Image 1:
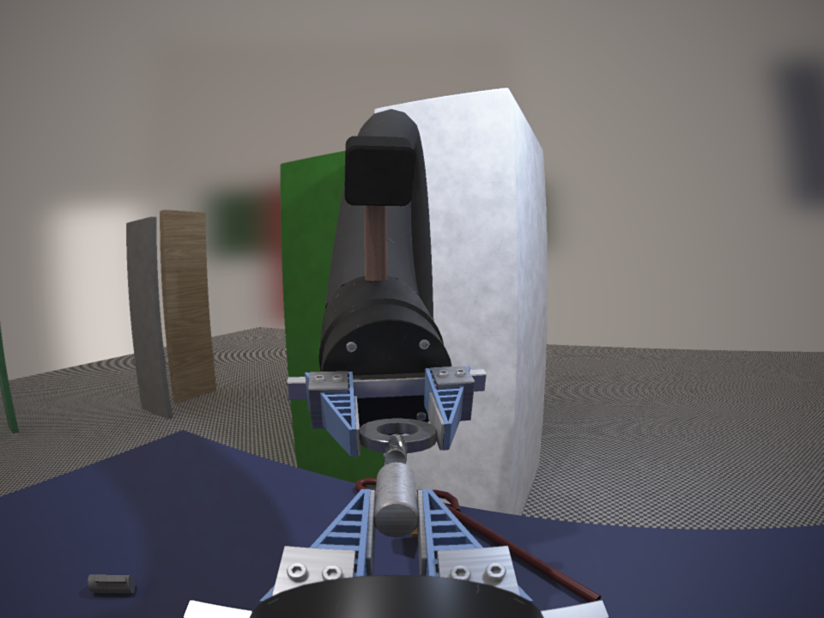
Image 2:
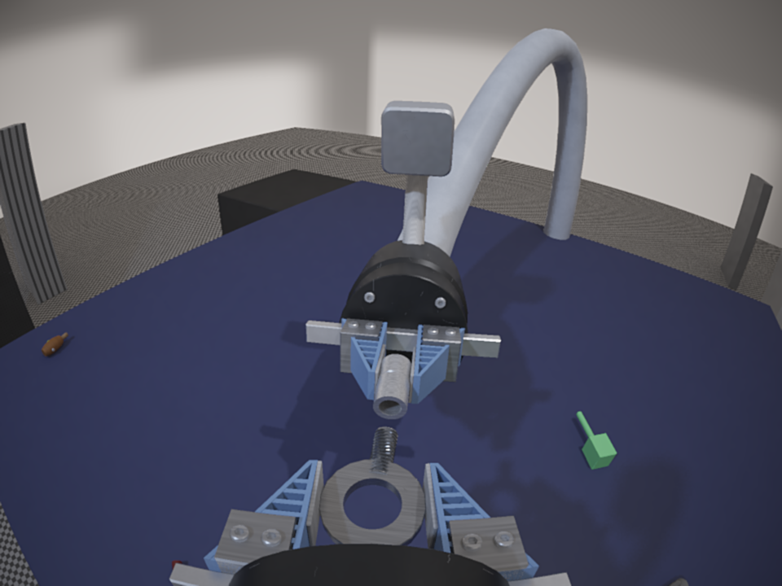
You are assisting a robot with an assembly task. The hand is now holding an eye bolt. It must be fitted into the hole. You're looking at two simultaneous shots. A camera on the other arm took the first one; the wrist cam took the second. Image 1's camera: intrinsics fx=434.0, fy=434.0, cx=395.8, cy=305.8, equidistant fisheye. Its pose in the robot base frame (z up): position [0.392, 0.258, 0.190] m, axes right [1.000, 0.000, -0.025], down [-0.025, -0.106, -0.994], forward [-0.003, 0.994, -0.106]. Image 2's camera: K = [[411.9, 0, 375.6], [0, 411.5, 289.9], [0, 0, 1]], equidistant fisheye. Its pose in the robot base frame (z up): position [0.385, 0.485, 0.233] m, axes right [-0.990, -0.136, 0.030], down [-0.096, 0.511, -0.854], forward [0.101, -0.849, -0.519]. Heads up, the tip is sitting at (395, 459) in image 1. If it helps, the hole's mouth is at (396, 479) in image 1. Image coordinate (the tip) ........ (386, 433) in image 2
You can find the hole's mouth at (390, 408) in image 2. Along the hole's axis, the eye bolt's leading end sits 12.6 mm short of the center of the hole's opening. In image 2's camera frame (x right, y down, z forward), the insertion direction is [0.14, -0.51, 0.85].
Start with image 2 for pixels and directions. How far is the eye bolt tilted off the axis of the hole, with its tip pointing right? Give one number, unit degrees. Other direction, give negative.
1.4
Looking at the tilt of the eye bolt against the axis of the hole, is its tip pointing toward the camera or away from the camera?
toward
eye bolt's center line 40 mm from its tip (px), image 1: (398, 425)
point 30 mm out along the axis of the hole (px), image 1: (396, 441)
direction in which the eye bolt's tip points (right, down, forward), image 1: [-0.03, 0.03, -1.00]
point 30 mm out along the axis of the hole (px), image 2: (379, 476)
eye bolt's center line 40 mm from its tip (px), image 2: (365, 542)
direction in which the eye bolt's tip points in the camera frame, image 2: [0.17, -0.57, 0.80]
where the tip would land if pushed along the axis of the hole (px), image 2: (390, 406)
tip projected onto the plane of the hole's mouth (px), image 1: (395, 477)
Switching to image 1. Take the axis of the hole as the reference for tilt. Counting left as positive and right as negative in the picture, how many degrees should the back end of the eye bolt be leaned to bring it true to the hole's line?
1.8°
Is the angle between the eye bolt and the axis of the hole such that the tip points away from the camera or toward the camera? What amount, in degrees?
toward, 4.7 degrees
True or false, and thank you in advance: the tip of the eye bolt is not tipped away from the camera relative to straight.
True
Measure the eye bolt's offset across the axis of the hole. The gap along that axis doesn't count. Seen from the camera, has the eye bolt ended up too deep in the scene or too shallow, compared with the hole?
Too shallow
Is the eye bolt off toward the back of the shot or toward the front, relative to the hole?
Toward the front
